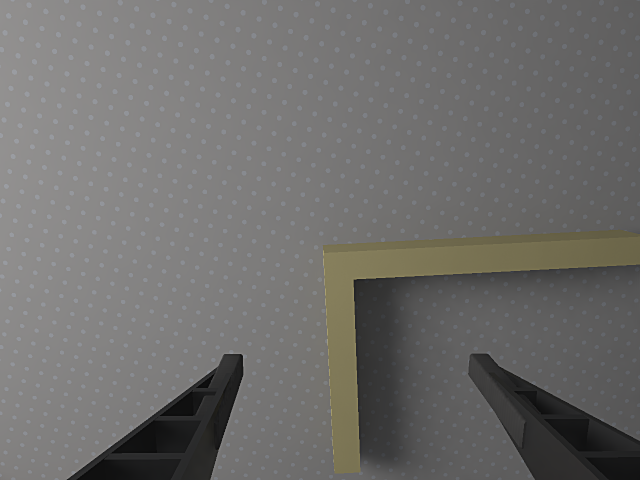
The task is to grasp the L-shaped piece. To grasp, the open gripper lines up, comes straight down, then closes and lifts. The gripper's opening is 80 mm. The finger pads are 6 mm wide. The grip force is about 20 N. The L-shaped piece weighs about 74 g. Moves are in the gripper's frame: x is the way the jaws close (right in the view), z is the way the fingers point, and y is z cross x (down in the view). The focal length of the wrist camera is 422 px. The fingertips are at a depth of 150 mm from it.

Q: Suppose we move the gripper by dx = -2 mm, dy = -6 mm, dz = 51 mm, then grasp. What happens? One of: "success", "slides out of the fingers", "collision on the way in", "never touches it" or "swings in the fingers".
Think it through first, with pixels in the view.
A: Open fingertips: (257, 299) and (426, 299)
Their height above the table: 39 mm
Way in: clear.
Between the pads: nothing. They close 19 mm short of it.
Answer: never touches it
